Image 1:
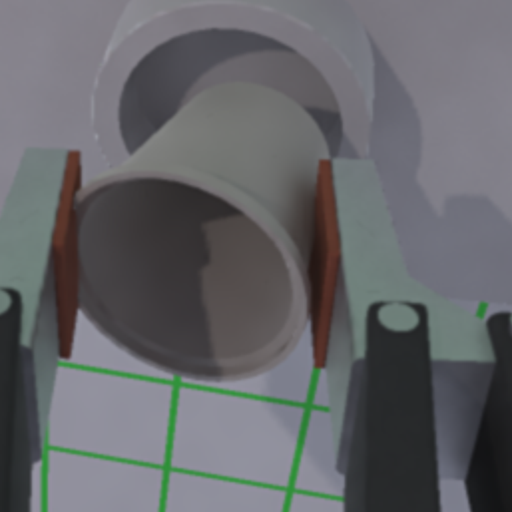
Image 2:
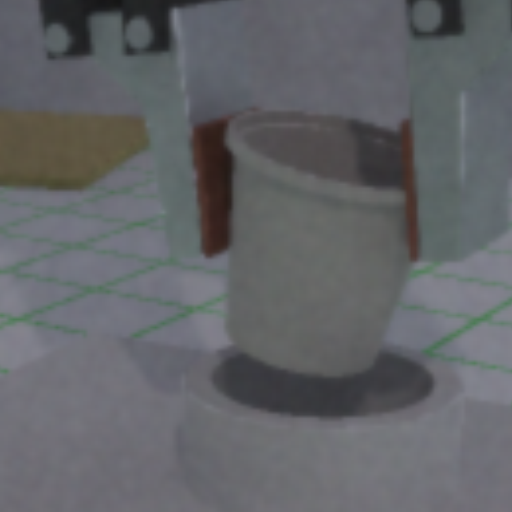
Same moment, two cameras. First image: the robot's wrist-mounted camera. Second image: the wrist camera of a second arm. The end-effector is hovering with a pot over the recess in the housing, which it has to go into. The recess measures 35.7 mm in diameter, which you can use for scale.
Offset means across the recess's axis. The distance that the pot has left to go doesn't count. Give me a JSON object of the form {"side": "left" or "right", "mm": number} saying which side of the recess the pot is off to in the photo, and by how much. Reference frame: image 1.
{"side": "right", "mm": 4.3}

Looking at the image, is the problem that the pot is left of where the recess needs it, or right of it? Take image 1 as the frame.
It's right of it.

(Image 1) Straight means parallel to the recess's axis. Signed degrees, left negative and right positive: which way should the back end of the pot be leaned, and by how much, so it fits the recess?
+11.9°

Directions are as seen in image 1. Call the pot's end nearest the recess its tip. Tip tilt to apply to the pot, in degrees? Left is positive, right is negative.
+11.9°
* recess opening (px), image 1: (229, 126)
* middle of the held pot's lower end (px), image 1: (252, 151)
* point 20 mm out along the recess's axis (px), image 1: (212, 204)
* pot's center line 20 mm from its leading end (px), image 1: (208, 227)
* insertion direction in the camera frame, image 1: [0.15, -0.59, 0.79]
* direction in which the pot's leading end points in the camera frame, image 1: [0.35, -0.56, 0.76]
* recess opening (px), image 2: (322, 378)
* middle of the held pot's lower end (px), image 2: (300, 340)
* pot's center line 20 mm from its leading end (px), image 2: (326, 223)
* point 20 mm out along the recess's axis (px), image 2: (326, 256)
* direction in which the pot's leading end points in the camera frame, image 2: [-0.19, 0.89, 0.42]
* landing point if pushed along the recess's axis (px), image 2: (299, 373)
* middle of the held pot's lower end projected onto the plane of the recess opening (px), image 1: (255, 131)

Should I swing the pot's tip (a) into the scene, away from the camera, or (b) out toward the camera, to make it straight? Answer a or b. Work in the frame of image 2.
b
